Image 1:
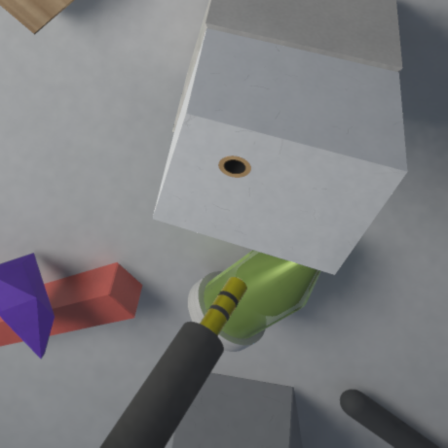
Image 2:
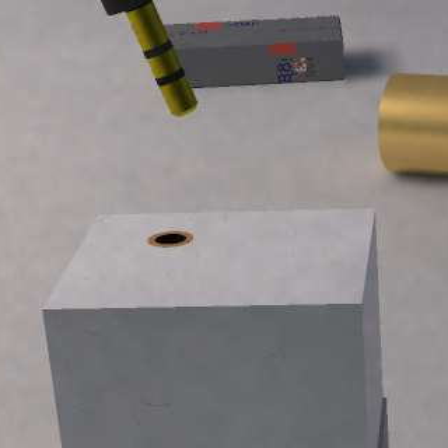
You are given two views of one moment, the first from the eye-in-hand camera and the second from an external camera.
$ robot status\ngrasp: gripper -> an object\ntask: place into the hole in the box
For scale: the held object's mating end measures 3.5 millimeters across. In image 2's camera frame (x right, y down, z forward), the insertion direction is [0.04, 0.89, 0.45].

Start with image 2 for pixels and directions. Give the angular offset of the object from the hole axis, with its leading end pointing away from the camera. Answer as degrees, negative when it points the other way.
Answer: -3
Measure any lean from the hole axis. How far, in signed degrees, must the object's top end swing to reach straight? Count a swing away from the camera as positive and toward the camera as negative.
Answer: -3°
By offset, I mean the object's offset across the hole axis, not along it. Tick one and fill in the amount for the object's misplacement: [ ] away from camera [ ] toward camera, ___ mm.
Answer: Toward camera, 9.6 mm
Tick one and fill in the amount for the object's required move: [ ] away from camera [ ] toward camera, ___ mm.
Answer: Away from camera, 9.6 mm
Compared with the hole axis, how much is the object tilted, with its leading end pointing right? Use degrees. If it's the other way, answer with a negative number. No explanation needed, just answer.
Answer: 19
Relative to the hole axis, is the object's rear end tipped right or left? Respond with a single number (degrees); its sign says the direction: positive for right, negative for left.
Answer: -19
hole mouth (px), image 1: (234, 166)
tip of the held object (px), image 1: (239, 282)
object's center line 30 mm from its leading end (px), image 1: (154, 412)
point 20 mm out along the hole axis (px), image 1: (221, 249)
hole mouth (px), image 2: (170, 239)
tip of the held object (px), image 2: (186, 112)
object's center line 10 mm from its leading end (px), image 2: (151, 34)
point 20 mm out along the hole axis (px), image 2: (155, 87)
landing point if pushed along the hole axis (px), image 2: (200, 263)
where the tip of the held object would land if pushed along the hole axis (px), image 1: (249, 202)
